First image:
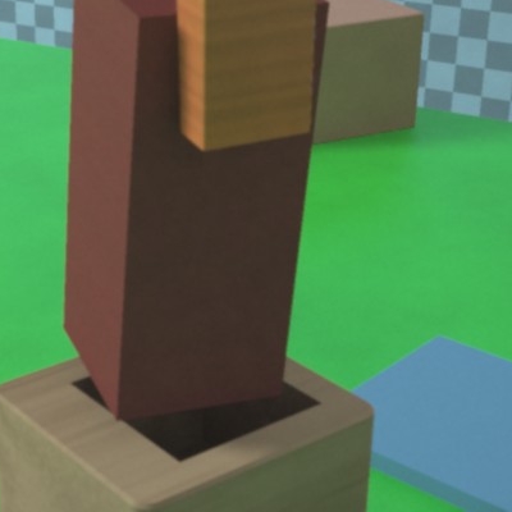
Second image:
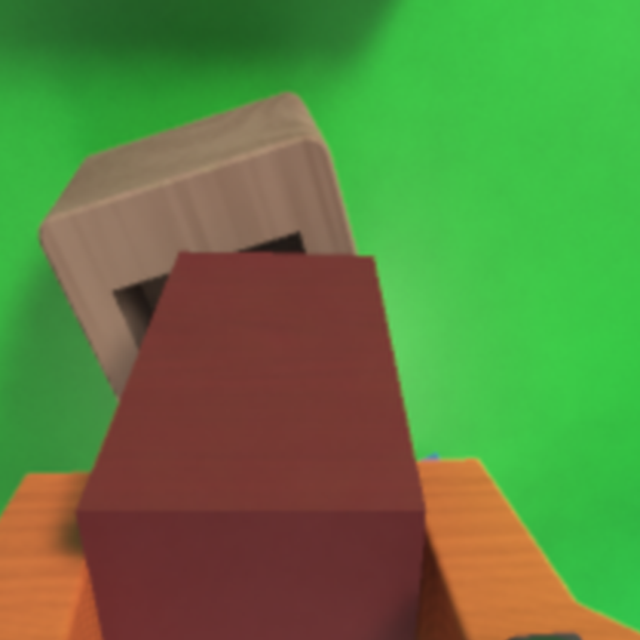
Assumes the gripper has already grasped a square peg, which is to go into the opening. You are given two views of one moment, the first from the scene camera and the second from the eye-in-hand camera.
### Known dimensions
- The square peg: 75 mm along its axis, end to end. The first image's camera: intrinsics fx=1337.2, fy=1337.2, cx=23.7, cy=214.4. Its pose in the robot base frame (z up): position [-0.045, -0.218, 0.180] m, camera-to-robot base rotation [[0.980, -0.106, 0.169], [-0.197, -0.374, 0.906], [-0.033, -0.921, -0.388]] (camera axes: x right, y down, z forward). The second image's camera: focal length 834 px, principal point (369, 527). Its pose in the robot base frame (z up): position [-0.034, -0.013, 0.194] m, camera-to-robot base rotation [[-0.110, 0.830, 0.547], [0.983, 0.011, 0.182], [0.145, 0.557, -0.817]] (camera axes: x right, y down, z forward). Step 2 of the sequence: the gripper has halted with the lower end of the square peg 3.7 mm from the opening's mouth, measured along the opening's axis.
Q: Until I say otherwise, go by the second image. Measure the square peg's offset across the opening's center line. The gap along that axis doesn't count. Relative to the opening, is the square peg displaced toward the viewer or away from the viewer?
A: Toward the viewer
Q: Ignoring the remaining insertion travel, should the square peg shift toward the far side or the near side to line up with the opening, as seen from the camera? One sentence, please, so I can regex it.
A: It should shift toward the far side.
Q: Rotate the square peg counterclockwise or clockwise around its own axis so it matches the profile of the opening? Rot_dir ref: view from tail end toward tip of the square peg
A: Counterclockwise
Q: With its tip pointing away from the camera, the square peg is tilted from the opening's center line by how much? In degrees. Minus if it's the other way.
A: -1
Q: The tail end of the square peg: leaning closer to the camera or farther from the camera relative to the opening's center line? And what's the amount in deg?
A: Farther, 1°
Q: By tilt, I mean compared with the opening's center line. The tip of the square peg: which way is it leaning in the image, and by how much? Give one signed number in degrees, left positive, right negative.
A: -5°
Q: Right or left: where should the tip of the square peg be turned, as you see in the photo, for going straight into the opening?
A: left
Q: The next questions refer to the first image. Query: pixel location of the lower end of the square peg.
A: (168, 360)
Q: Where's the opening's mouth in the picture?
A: (193, 393)
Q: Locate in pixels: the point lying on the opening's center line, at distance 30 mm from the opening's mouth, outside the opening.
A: (196, 247)
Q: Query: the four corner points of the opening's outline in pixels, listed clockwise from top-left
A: (69, 383), (205, 334), (322, 403), (179, 462)
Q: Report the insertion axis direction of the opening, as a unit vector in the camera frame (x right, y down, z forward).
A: [0.03, 0.92, 0.39]
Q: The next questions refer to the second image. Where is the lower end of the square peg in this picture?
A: (279, 345)
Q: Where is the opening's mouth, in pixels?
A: (239, 350)
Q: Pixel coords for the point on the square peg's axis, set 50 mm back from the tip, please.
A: (269, 504)
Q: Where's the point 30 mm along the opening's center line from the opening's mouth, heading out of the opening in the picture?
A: (242, 427)
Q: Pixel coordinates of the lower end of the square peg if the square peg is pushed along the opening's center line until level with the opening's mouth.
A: (278, 337)
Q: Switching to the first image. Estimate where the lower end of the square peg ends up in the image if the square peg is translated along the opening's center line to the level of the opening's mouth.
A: (167, 377)
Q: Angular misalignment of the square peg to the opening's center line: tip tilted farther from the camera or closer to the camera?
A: Farther
